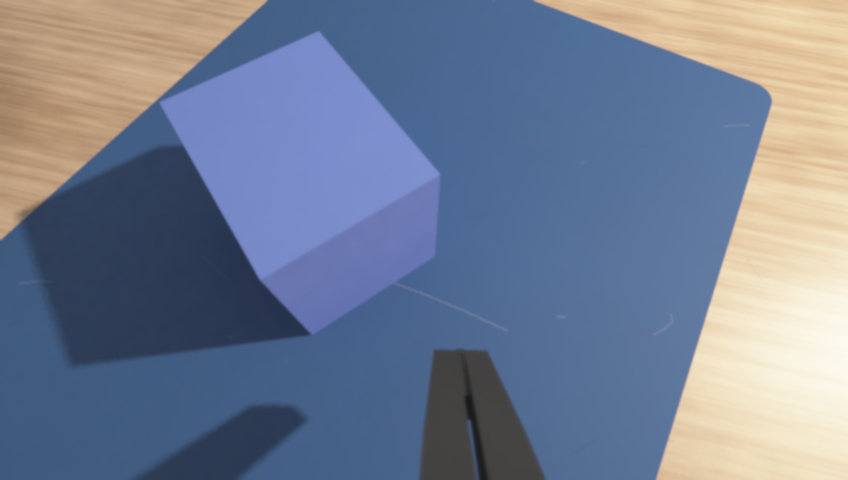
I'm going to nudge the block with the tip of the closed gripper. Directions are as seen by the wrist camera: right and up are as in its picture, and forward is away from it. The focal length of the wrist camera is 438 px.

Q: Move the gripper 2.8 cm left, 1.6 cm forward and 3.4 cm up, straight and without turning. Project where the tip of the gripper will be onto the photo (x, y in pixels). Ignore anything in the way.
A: (363, 235)

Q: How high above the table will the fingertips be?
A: 4.3 cm

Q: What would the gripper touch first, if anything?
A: The block
